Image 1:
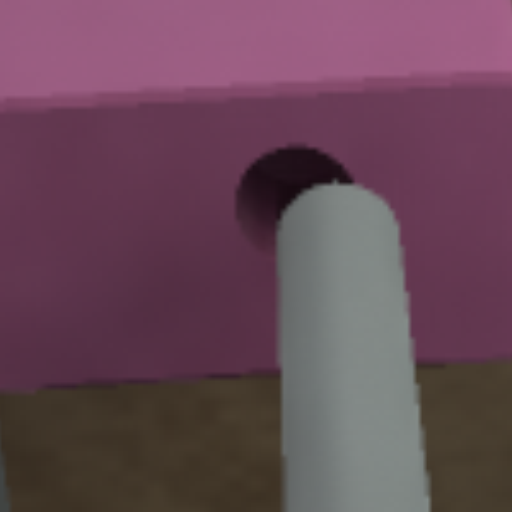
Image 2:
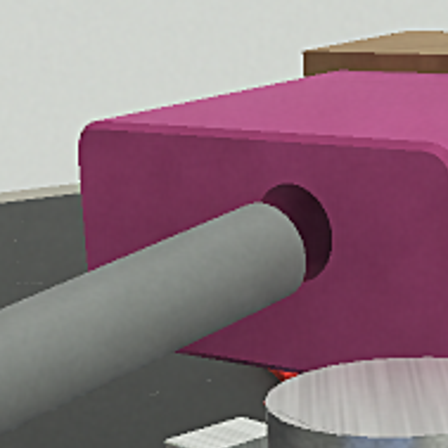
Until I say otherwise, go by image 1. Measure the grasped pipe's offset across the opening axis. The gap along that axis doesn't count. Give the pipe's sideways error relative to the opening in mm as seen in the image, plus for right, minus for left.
+3.7 mm
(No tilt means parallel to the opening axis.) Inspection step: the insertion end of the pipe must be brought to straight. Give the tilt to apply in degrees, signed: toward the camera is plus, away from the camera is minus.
-5.5°
